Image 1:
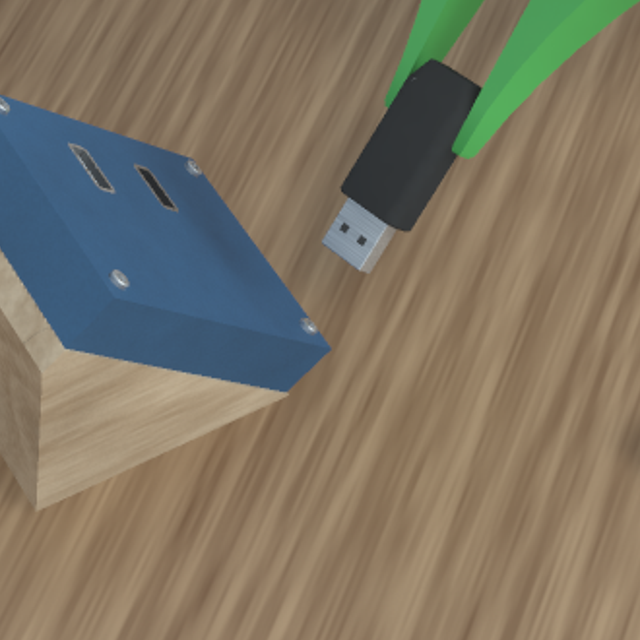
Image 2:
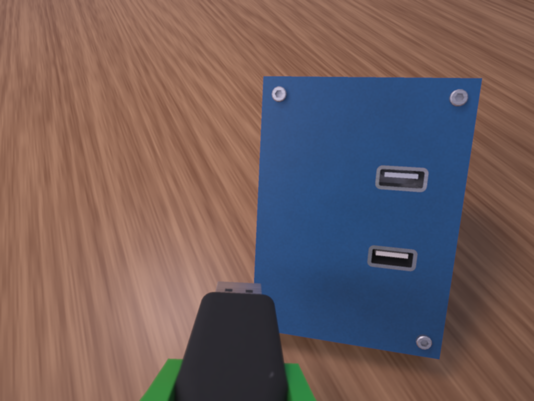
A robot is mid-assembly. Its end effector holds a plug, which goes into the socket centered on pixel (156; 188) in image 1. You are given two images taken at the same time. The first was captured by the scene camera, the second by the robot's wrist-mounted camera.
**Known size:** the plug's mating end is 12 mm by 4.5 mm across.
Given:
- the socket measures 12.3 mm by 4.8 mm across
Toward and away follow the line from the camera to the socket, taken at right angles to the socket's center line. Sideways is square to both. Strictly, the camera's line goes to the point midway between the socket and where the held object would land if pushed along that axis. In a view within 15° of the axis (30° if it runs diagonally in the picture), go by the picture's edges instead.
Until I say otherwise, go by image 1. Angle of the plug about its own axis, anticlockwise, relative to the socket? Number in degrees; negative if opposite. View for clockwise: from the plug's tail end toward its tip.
-2
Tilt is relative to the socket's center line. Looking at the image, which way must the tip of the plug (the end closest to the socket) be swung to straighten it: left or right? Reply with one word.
left
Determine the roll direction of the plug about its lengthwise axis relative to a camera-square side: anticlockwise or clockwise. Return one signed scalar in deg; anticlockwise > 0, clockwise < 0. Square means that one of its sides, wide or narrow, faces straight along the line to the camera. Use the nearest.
-31
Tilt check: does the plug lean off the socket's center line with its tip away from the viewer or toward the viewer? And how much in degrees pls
toward, 7°
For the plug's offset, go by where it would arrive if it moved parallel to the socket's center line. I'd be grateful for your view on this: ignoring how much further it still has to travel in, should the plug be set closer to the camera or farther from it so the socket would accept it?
farther
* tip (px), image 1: (345, 258)
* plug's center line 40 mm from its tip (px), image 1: (442, 99)
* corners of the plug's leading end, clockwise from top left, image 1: (320, 242), (331, 245), (369, 274), (358, 271)
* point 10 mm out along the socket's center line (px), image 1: (185, 157)
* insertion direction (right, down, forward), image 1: [-0.63, 0.68, 0.39]
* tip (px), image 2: (239, 289)
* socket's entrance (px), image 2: (391, 258)
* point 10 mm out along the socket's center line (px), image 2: (397, 269)
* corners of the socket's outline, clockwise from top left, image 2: (372, 248), (413, 253), (411, 267), (370, 263)
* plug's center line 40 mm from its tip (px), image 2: (231, 397)
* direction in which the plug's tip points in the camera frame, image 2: [-0.05, -0.15, 0.99]
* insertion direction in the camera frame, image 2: [0.21, -0.15, 0.97]
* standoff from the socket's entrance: 0.024 m
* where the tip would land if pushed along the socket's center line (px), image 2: (258, 261)
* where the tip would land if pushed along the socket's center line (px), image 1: (270, 330)
